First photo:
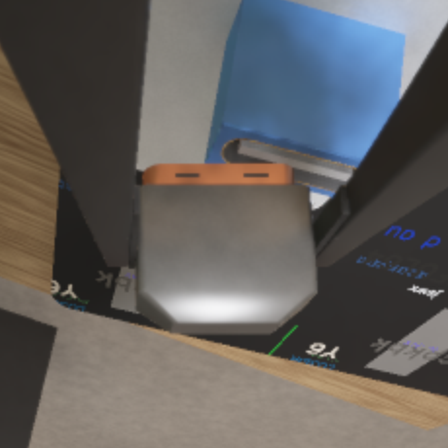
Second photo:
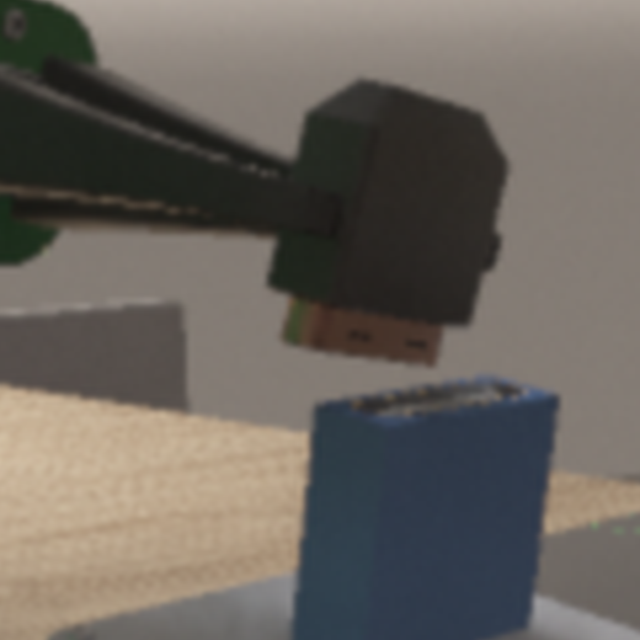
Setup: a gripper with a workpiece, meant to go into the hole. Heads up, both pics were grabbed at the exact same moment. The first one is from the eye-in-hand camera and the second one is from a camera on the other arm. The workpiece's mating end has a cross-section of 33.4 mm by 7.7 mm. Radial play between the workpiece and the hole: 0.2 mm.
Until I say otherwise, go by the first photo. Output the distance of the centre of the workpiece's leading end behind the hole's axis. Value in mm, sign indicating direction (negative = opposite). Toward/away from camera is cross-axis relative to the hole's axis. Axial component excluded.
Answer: -6.0

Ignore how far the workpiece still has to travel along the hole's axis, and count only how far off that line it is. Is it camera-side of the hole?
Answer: Yes.

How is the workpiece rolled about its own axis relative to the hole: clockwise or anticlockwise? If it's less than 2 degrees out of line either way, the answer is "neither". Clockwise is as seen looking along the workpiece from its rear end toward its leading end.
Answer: Anticlockwise

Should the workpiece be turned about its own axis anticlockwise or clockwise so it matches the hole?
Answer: Clockwise

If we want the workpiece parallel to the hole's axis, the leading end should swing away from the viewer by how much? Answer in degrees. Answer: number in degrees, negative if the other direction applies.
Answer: 4

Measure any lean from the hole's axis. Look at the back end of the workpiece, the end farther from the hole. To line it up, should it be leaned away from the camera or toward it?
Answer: Toward it

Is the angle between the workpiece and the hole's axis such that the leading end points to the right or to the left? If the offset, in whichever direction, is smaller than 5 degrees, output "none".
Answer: Left

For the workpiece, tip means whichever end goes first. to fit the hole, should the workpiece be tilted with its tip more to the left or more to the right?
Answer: right
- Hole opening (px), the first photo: x=294, y=166
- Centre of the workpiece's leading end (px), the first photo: x=217, y=174
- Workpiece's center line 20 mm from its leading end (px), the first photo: x=221, y=258
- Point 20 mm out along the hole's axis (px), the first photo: x=283, y=244
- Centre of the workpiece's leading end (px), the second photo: x=360, y=354
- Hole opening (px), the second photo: x=441, y=398
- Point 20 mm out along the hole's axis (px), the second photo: x=457, y=260
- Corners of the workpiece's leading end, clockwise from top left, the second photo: x=269, y=339, x=400, y=356, x=444, y=369, x=316, y=352
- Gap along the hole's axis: 7.8 mm
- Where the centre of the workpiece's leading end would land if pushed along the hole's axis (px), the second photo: x=354, y=410
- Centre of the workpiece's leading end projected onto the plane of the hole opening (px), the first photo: x=222, y=144
